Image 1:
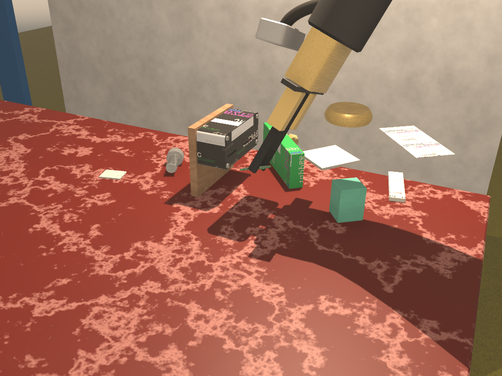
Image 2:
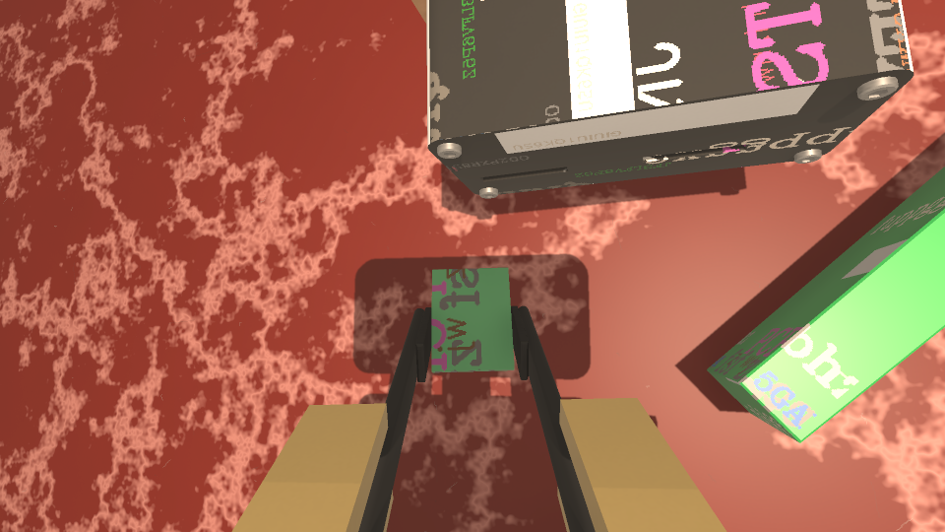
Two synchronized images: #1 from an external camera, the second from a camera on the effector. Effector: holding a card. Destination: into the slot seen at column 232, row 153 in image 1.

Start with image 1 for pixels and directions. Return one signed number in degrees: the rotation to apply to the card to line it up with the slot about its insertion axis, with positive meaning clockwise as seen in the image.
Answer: -17

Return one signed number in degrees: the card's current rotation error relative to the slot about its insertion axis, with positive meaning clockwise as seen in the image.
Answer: 17

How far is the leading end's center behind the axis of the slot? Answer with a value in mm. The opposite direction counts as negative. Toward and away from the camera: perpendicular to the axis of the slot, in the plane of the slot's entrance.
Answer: -14.1

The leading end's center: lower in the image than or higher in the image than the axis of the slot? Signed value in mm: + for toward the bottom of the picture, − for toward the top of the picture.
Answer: 15.6

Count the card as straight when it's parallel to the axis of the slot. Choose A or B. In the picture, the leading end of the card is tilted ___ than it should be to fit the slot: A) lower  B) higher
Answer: A

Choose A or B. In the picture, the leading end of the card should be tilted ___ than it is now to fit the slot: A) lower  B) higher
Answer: B

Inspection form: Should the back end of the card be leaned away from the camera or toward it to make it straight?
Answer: The back end should be leaned 2° away from the camera.

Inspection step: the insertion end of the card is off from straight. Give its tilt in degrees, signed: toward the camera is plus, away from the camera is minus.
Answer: -2°
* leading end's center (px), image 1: (243, 168)
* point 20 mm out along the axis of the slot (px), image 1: (246, 156)
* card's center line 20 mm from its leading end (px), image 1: (258, 167)
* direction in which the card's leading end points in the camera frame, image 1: [-0.92, 0.05, 0.40]
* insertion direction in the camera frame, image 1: [-0.91, -0.20, 0.37]
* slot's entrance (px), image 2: (523, 174)
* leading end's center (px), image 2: (470, 269)
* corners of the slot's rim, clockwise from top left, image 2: (479, 177), (566, 166), (568, 171), (483, 181)
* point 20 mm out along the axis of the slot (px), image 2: (526, 240)
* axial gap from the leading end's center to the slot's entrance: 26.3 mm
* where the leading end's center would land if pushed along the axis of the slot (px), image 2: (468, 189)
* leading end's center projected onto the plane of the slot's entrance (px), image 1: (225, 164)

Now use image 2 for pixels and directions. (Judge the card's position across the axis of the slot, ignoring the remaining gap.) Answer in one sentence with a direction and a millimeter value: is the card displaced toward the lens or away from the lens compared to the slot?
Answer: It is displaced 12.1 mm away from the lens.

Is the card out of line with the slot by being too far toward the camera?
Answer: No

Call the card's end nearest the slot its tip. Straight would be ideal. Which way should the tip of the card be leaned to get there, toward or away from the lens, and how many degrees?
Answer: Toward the lens, 15°

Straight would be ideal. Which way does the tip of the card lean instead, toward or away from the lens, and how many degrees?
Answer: Away from the lens, 15°
